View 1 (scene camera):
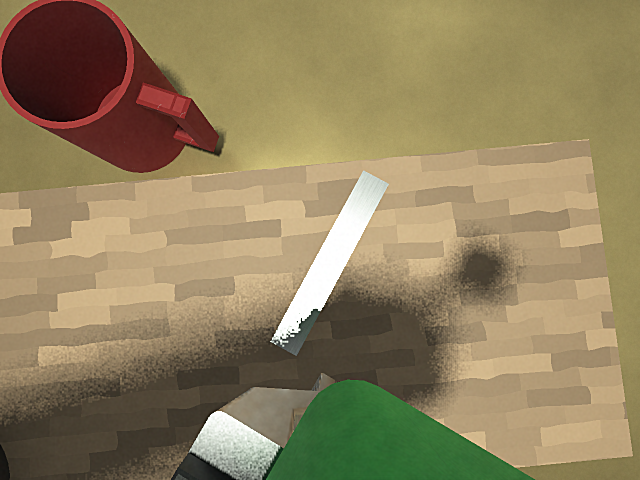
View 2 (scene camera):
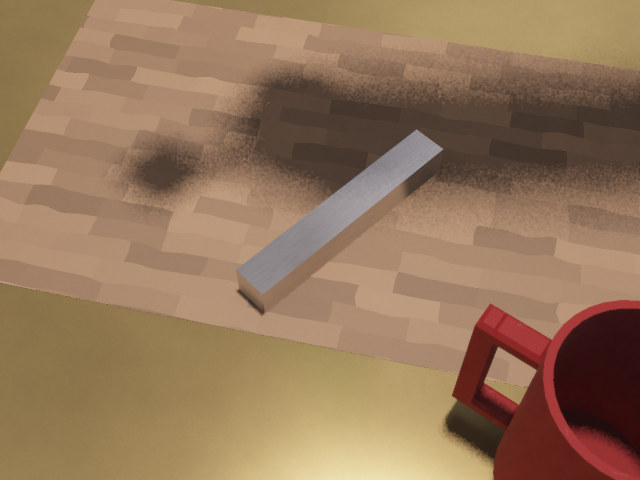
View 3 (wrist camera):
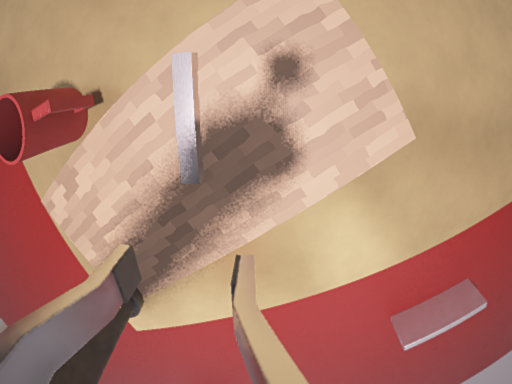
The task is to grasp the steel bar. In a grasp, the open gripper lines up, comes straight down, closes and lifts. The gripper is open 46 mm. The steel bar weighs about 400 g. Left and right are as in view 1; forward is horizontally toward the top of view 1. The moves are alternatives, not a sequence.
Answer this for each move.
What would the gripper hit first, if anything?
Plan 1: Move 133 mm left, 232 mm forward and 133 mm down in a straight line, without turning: The mug
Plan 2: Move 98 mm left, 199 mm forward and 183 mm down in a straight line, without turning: The mug
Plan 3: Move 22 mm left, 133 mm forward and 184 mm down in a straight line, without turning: The steel bar
